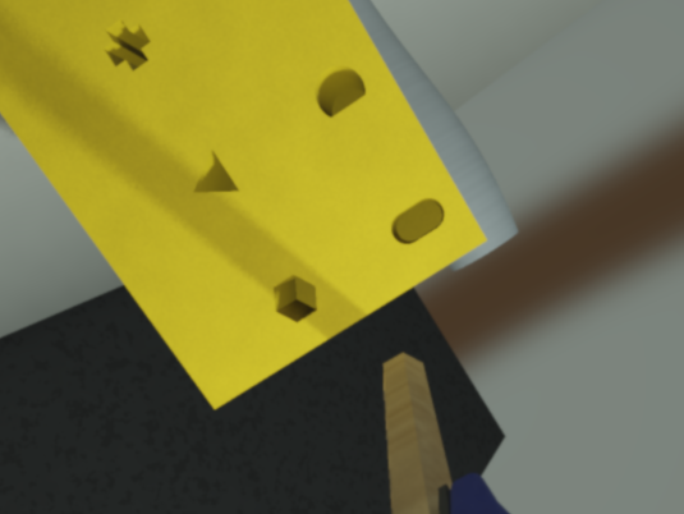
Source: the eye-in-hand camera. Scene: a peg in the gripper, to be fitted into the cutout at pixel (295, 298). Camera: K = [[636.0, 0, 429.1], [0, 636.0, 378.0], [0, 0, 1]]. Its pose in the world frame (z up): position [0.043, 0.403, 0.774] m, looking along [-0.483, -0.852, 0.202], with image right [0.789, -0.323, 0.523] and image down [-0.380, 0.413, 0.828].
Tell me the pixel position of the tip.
(403, 373)

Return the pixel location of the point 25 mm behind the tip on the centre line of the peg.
(409, 413)

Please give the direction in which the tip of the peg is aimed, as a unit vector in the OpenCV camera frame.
[-0.09, -0.36, 0.93]

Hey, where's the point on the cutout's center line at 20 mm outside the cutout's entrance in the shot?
(276, 309)

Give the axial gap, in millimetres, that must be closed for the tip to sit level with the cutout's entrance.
Unclear from nearly end-on: probably 0 to 12 mm. A look from the side would settle it.

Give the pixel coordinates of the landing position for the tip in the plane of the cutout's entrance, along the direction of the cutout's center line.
(403, 372)

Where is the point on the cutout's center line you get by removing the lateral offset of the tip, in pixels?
(293, 299)

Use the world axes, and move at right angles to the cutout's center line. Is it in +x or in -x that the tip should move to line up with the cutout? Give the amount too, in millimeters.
-x, 12.2 mm

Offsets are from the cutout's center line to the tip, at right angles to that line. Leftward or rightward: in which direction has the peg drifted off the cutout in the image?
Rightward

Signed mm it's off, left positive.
-27.2 mm

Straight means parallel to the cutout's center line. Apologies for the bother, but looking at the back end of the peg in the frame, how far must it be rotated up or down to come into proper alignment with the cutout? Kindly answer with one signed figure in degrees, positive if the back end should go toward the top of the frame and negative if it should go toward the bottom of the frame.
+7°

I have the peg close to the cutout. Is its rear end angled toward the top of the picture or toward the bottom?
Bottom

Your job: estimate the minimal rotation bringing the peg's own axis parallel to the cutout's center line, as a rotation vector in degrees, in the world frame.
[-8, 3, 1]

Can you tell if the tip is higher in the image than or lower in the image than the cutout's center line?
Lower

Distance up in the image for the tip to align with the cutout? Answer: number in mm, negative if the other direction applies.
19.0

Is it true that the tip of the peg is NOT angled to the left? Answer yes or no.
no

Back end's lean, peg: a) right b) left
a

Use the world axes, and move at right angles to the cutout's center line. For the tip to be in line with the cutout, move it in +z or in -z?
-z

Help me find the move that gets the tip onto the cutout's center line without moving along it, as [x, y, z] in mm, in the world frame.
[-12.2, 5.0, -30.4]

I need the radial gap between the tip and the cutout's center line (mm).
33.2 mm
